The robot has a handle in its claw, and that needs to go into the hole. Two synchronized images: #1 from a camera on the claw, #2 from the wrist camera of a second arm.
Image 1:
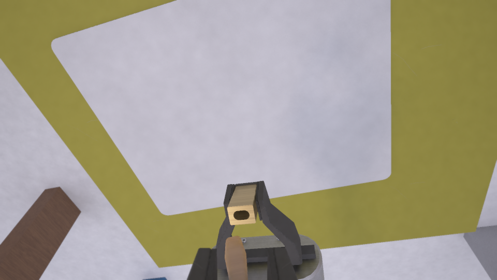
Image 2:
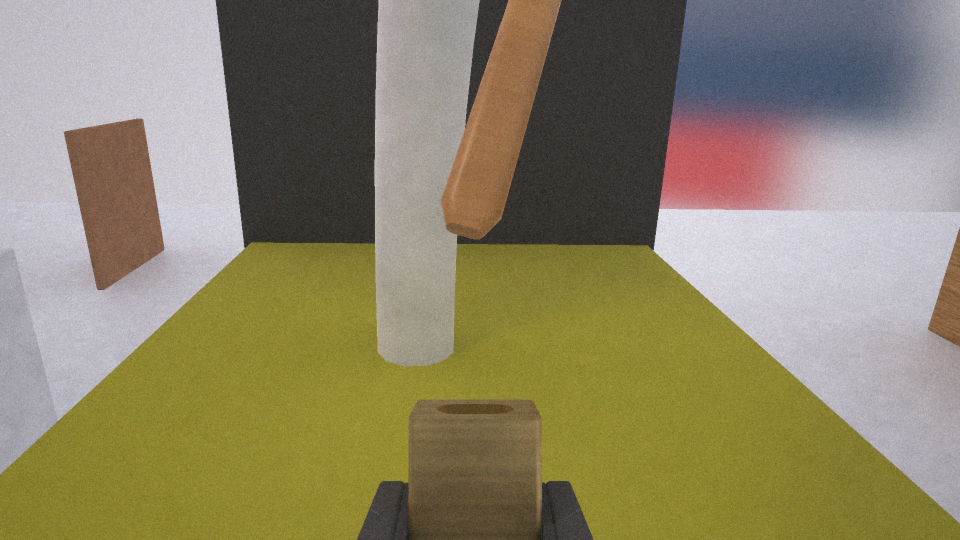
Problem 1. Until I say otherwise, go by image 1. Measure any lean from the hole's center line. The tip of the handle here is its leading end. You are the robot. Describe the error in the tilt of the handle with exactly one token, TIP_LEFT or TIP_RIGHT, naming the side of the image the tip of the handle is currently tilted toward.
TIP_LEFT
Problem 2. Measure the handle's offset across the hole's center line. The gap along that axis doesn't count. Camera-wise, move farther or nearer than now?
Nearer
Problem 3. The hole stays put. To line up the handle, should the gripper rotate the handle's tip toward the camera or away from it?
Rotate the tip 29° toward the camera.
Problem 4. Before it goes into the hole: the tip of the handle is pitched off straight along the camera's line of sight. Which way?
Away from the lens
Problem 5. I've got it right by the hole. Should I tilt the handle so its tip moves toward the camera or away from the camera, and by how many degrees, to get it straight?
Tip toward the camera, 29°
